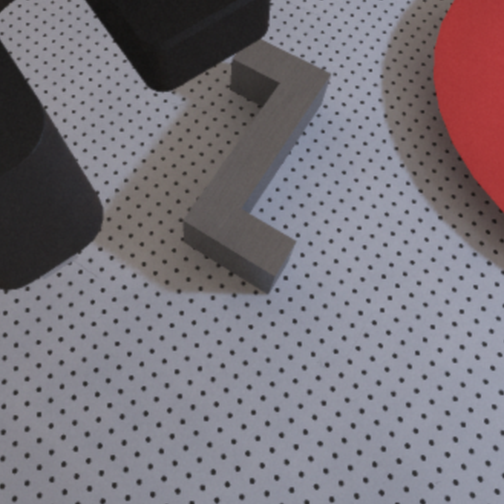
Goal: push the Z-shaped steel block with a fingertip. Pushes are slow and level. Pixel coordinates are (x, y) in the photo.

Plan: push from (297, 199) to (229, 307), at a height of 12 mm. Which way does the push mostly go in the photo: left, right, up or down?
down

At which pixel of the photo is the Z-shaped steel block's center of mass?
(259, 156)

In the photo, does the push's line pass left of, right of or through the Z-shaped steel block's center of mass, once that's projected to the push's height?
Right of it

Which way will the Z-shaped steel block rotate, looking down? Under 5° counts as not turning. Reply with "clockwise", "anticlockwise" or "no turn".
clockwise
